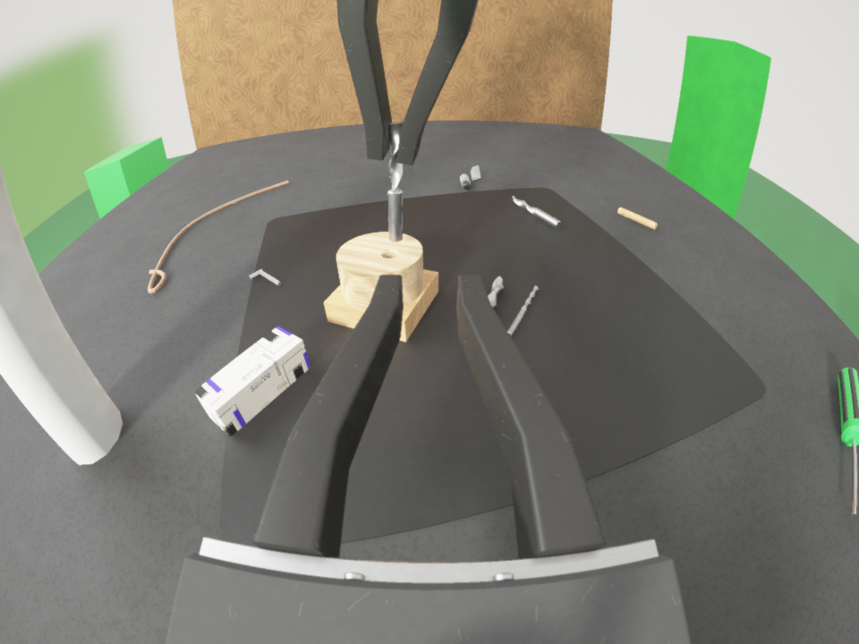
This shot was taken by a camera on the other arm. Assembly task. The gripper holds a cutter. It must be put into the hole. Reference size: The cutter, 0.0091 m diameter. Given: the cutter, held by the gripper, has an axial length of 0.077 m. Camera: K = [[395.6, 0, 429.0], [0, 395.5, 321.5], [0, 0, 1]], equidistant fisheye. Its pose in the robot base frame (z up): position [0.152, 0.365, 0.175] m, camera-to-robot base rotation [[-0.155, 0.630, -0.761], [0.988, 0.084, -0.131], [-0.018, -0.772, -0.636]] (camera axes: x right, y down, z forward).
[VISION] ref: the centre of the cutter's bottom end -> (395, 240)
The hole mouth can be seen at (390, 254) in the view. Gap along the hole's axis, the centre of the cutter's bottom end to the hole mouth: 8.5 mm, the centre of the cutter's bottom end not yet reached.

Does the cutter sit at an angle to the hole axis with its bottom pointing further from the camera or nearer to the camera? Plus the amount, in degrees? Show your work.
If it were straight, the cutter would be seen about 63° from end-on
It's seen about 64° from end-on
Its rear end leans 64 - 63 = 1° further from the camera, so its bottom points nearer to the camera
So: nearer, 1°

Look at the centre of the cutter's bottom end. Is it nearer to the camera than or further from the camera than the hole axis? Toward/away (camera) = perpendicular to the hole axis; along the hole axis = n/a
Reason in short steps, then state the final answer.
Bottom at (395, 240), hole at (390, 254)
Gap along the axis ≈ 8.5 mm
Pushed straight in, it lands at (396, 251)
Its miss has a component of 2.3 px further from the camera
Scale that way ≈ 0.73 px/mm
Offset = 2.3 / 0.73 = 3.2 mm
So: further

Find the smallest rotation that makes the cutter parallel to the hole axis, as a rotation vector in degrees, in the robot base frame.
[3, 2, 0]

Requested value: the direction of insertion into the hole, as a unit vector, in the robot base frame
[0.00, 0.00, -1.00]

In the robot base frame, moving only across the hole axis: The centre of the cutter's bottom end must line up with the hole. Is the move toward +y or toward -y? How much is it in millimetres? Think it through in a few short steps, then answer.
Move to the right ≈ -4.5 mm, along [-0.27, 0.96, 0.00]
Move further from the camera ≈ -3.1 mm, along [-0.96, -0.27, 0.00]
y: -4.5 × 0.96 + -3.1 × -0.27 = -3.5 mm
So: -y, 3.5 mm

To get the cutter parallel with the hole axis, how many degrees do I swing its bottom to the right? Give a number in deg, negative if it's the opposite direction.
+3

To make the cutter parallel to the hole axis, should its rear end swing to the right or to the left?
left

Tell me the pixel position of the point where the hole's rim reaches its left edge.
(382, 254)

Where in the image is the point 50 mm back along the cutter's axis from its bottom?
(395, 166)

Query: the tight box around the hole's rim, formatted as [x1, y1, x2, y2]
[382, 250, 397, 257]

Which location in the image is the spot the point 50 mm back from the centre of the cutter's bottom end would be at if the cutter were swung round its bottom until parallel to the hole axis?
(391, 167)

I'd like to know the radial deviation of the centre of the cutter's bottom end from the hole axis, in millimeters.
5.5 mm
